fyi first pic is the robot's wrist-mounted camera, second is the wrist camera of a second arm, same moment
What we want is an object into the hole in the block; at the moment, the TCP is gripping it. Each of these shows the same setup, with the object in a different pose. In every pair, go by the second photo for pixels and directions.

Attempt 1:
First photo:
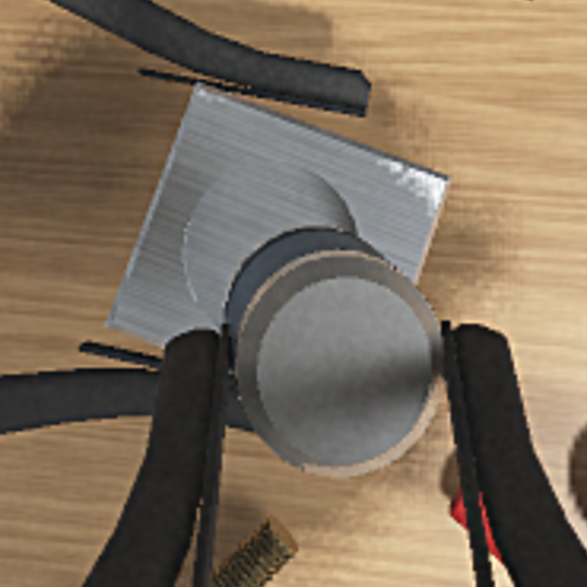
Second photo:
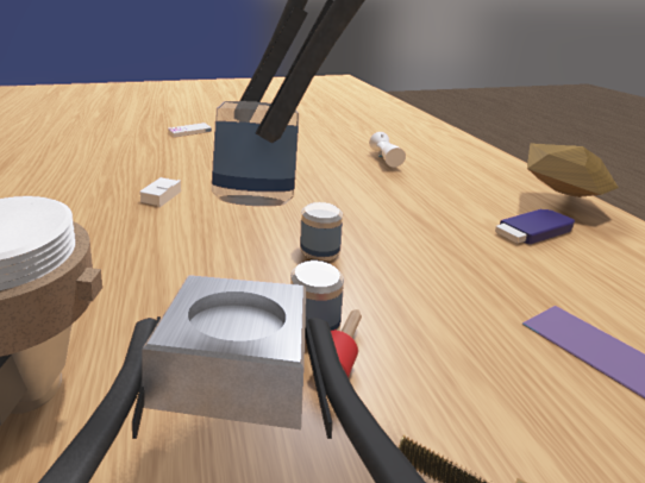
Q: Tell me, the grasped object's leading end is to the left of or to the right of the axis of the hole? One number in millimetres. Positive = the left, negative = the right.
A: -3.2
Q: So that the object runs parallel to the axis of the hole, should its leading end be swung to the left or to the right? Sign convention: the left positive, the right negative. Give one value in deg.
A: -2
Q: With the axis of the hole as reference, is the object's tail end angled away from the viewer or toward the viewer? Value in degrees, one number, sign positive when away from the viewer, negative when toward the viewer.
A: 6
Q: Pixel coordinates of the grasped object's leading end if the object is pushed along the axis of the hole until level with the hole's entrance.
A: [249, 304]
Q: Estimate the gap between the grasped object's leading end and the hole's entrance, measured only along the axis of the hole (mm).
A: 29.9 mm

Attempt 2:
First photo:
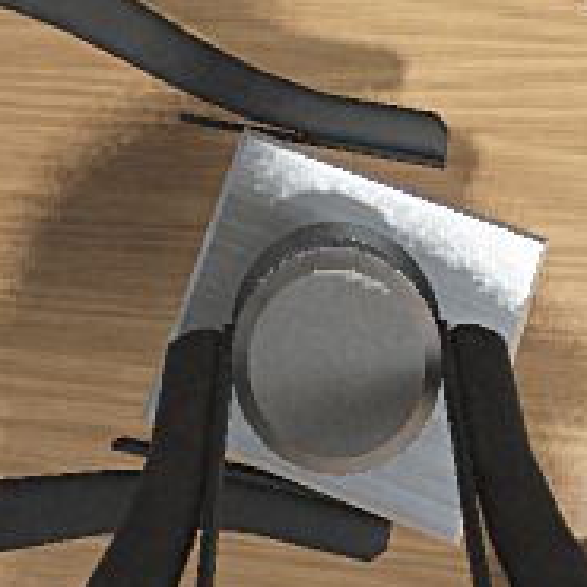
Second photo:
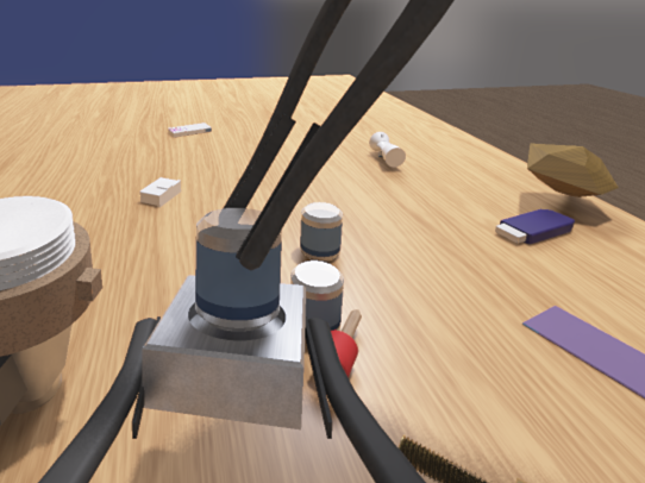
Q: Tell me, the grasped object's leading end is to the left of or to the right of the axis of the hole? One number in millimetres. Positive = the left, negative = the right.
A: 0.0
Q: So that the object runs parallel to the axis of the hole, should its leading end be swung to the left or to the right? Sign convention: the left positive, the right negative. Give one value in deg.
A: 0
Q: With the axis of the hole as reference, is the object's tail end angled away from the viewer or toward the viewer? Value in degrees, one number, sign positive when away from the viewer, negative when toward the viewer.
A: 0
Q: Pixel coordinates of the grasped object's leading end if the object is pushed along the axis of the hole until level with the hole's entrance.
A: [237, 313]
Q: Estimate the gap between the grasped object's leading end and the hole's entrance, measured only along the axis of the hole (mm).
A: 0.1 mm
